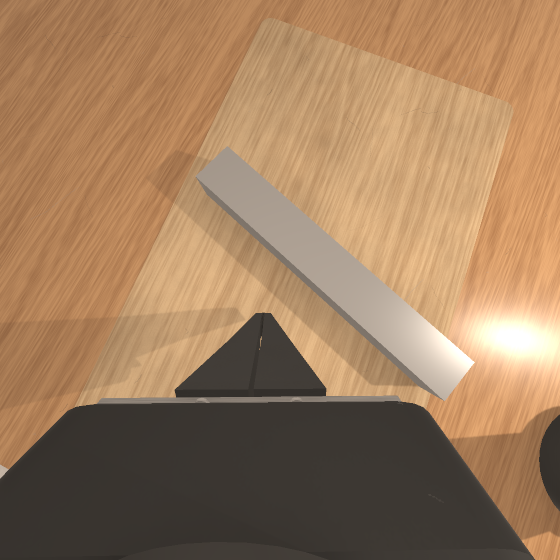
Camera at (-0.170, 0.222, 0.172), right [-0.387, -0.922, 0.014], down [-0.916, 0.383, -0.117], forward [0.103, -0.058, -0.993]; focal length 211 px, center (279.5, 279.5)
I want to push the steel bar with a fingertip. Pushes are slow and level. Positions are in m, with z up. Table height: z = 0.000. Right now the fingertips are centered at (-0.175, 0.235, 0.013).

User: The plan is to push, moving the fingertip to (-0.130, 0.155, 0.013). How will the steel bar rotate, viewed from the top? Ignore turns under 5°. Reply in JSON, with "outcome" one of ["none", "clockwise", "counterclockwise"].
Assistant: {"outcome": "clockwise"}

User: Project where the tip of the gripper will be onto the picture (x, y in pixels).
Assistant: (335, 224)

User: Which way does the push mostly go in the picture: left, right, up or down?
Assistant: up

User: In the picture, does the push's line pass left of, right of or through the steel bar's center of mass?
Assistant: Left of it
